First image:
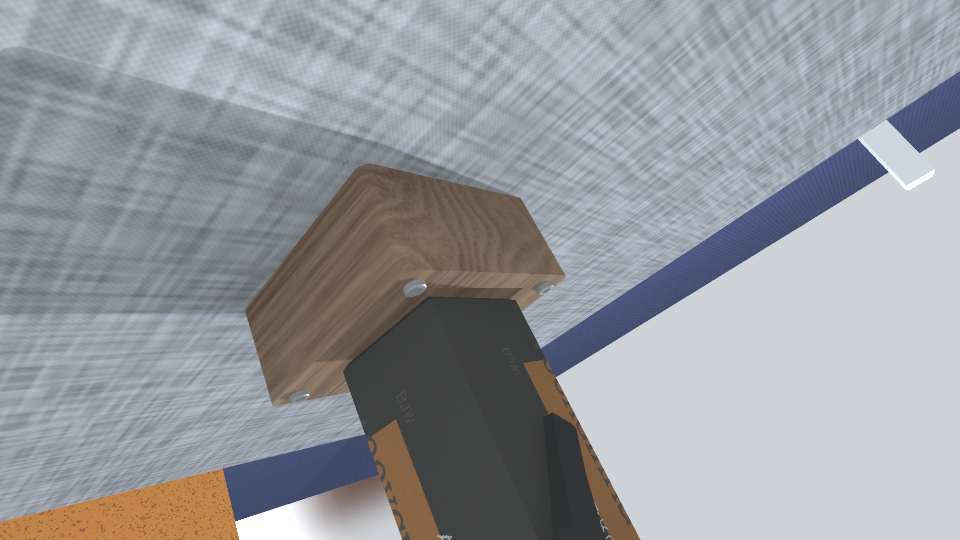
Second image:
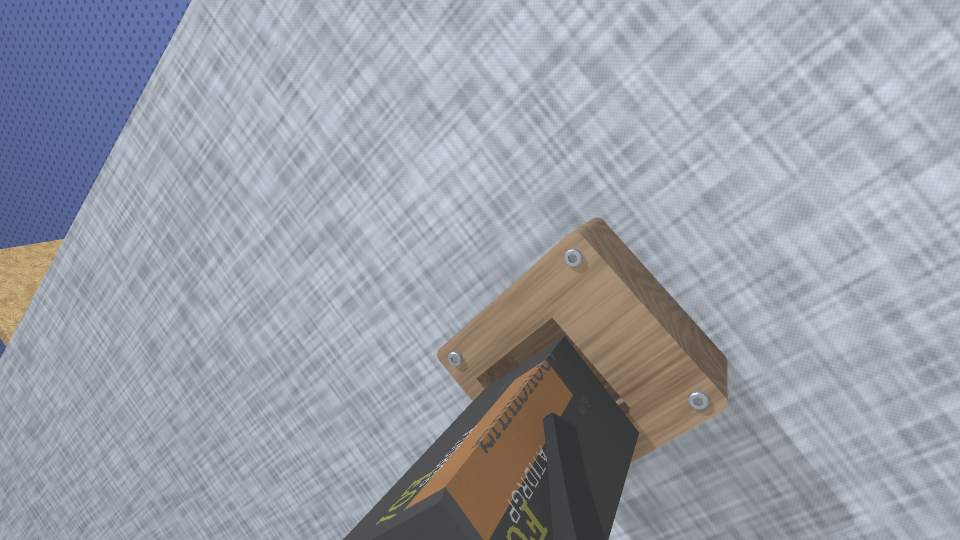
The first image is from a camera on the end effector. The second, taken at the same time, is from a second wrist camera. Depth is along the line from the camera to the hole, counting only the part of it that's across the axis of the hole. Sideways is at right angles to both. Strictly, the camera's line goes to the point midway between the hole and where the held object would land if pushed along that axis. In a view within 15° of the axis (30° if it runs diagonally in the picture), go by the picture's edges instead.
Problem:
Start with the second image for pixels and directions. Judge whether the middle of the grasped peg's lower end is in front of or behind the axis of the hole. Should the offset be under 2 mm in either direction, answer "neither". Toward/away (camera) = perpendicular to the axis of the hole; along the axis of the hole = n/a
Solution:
neither

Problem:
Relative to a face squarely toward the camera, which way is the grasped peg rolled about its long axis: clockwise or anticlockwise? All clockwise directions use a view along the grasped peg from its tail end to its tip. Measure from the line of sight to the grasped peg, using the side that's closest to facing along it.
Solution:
clockwise

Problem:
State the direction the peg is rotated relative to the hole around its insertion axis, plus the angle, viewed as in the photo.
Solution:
clockwise, 3°

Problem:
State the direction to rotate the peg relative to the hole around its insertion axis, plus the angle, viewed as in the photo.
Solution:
counterclockwise, 3°

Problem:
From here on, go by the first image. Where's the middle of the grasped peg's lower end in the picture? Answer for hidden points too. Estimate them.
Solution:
[430, 330]

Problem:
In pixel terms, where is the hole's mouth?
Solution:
[441, 323]

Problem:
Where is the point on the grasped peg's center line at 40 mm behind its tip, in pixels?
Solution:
[502, 494]

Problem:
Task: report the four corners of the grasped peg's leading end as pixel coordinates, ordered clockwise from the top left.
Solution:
[348, 363], [428, 296], [507, 298], [432, 355]

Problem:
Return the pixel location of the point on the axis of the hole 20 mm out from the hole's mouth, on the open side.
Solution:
[474, 397]

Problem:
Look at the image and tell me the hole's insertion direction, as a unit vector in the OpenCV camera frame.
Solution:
[-0.42, -0.83, 0.38]

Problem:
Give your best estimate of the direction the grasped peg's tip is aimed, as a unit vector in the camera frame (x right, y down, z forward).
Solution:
[-0.42, -0.83, 0.38]

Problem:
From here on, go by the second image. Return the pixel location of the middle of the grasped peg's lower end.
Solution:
[557, 408]

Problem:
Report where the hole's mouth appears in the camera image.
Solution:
[549, 393]

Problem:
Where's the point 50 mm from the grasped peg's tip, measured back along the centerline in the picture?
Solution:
[486, 526]

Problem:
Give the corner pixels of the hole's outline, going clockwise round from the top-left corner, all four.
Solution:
[476, 378], [552, 317], [632, 410], [546, 463]

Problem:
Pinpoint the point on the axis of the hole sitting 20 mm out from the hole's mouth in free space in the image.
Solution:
[525, 428]

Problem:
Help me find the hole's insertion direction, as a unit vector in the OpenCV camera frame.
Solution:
[0.41, -0.23, 0.88]

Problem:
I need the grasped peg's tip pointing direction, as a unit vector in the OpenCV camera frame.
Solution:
[0.41, -0.23, 0.88]

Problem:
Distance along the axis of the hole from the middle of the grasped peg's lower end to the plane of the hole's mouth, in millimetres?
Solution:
1.6 mm

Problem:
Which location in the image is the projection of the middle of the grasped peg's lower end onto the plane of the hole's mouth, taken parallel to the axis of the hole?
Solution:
[559, 405]

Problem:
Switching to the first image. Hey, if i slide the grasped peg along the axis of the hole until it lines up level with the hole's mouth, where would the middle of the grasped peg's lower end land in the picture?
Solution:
[428, 324]
